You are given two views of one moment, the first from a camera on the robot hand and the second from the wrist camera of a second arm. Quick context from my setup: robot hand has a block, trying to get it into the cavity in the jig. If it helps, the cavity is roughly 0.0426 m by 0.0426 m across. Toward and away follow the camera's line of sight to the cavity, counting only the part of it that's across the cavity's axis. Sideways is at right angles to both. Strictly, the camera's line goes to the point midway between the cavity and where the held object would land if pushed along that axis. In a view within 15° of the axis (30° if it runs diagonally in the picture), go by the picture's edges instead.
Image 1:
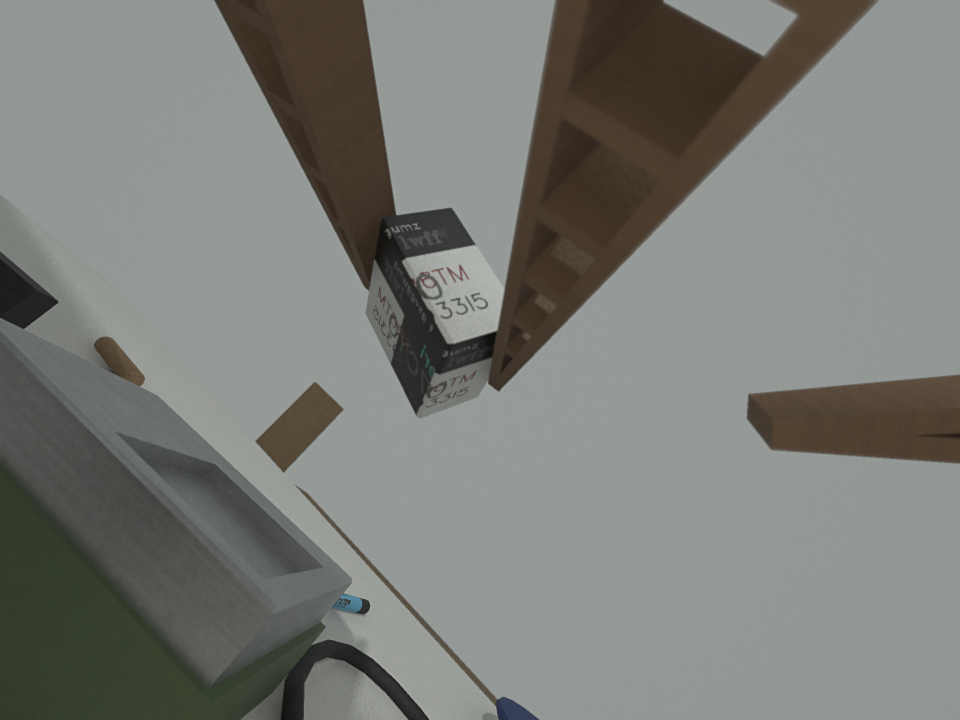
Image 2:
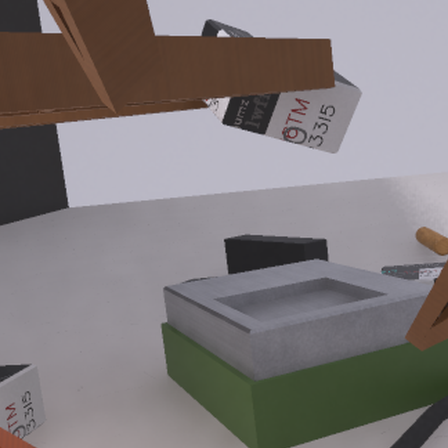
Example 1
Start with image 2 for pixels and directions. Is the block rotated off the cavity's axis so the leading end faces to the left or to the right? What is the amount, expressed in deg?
Left, 26.1 deg
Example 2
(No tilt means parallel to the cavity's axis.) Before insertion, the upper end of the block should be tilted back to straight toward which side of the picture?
Left
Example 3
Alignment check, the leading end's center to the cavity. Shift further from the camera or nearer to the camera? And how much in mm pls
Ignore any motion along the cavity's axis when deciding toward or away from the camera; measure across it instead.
Further, 2.6 mm
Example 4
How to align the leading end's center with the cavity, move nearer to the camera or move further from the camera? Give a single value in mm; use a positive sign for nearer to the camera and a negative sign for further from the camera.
-2.6
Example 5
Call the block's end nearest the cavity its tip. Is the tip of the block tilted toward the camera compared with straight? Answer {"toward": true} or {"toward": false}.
{"toward": false}
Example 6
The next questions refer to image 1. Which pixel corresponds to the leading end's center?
(399, 325)
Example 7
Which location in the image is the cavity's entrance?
(234, 509)
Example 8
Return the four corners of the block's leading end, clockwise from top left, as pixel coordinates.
(380, 222), (447, 343), (416, 415), (365, 313)
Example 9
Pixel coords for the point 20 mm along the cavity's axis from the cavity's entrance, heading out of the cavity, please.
(298, 442)
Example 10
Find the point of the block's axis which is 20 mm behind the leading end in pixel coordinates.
(465, 308)
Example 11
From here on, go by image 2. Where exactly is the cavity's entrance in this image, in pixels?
(297, 296)
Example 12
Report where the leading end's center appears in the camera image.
(259, 117)
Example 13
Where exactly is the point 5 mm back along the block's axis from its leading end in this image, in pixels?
(265, 102)
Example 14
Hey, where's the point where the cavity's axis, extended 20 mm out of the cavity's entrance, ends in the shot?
(290, 235)
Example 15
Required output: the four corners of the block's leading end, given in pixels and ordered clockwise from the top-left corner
(189, 83), (289, 112), (332, 153), (222, 124)
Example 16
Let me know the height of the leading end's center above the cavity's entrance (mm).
57.2 mm
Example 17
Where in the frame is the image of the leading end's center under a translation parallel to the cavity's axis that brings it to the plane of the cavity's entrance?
(279, 300)
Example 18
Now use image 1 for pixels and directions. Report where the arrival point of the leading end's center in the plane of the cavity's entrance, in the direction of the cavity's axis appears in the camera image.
(222, 507)
